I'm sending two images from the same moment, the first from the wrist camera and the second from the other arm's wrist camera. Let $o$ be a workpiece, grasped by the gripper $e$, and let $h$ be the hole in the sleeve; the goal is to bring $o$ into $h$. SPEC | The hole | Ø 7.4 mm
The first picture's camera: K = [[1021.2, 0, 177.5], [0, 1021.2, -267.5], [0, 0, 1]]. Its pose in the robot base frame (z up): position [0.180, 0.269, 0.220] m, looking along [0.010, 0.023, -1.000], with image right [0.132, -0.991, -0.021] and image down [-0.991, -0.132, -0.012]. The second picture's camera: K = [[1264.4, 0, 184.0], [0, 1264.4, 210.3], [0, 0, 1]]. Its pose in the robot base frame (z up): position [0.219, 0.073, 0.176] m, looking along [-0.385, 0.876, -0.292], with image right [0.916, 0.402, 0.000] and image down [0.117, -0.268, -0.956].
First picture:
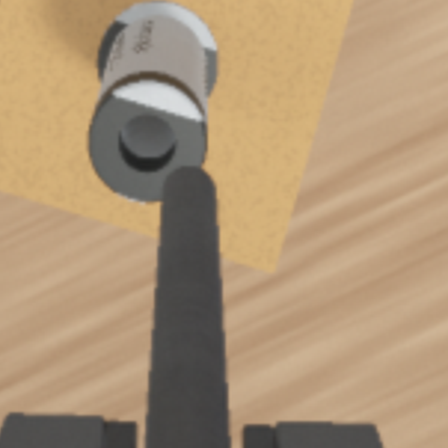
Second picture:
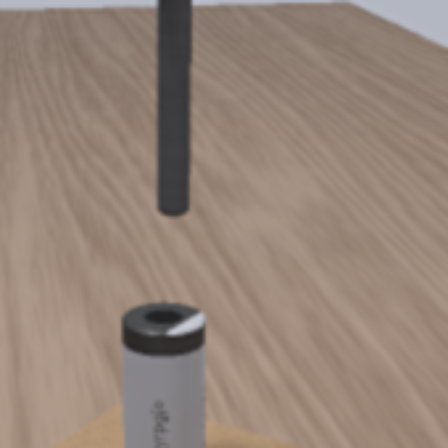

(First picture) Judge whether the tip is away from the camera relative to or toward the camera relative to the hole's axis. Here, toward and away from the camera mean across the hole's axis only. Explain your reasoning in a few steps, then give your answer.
The first picture: tip at (189, 189), hole at (147, 143)
The second picture: tip at (173, 213), hole at (163, 316)
Let g be the gap along the axis, d the offset away from the first picture's camera, and s the offset to the right in the first picture
s ≈ 5.3 mm
In the first picture it looks 3.9 mm out along the axis: 0.36 g + 0.93 d - 0.05 s = 3.9
In the second picture it looks 17.8 mm out along the axis: 0.93 g + 0.14 d - 0.34 s = 17.8
Solving: g = 21.7 mm, d = -3.9 mm
Answer: Toward

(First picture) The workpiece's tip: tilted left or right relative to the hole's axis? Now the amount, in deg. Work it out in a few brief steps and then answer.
Tip at (189, 189)
30 mm back along its center line: (188, 355)
If it were straight, that would be at (185, 360)
The difference has a component of 2.4 px right
At about 13.06 px/mm, that's 2.4 / 13.06 = 0.2 mm
Its back end leans asin(0.2 / 30) = 0° that way
Answer: 0°

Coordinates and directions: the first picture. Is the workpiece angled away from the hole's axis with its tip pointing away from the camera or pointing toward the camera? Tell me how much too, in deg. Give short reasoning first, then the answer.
If it were straight, the workpiece would be seen about 23° from end-on
It's seen about 23° from end-on
Its back end leans 23 - 23 = 0°
Answer: 0°

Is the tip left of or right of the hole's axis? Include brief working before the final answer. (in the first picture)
Tip at (189, 189), hole at (147, 143)
Gap along the axis ≈ 21.8 mm
Pushed straight in, it lands at (191, 115)
Its miss has a component of 41.5 px right
Scale that way ≈ 7.85 px/mm
Offset = 41.5 / 7.85 = 5.3 mm
Answer: Right
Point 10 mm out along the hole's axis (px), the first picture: (142, 176)
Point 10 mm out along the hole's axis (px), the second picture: (163, 265)
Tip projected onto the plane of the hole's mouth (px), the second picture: (173, 330)
